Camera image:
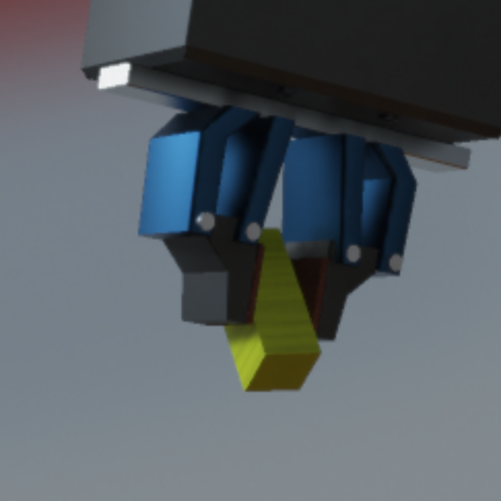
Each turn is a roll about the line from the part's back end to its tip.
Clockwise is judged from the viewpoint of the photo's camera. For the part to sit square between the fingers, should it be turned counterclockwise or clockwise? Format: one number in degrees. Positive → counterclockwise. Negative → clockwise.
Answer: -15
